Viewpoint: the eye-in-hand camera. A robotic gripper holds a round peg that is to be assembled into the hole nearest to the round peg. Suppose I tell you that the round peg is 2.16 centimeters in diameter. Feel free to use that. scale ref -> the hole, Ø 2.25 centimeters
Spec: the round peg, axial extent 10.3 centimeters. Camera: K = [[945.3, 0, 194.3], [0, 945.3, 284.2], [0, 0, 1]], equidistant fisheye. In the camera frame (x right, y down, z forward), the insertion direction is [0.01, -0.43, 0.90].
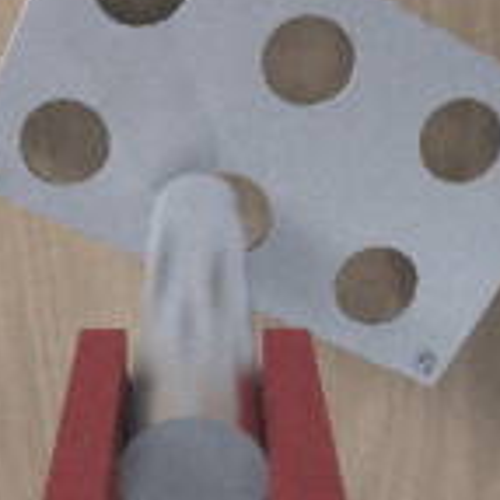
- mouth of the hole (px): (226,216)
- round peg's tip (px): (198,216)
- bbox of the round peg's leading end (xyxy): [153, 173, 243, 257]
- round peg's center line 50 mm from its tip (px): (197,311)
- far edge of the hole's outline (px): (227,258)
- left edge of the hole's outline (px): (180,218)
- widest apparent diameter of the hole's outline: 91 px
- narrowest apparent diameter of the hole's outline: 84 px
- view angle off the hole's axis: 21.4 degrees
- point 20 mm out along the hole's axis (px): (228,248)
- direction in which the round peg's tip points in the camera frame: [0.01, -0.43, 0.90]
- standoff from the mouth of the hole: 7.2 mm
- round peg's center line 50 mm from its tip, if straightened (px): (198,311)
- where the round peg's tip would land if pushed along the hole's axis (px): (198,205)
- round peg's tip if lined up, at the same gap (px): (227,227)
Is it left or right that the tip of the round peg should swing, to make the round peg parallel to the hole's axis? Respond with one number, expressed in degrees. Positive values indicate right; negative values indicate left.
-0.3
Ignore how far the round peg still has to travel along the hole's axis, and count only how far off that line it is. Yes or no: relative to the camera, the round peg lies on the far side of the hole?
No
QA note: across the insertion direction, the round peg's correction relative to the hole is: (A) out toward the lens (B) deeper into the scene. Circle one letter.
B
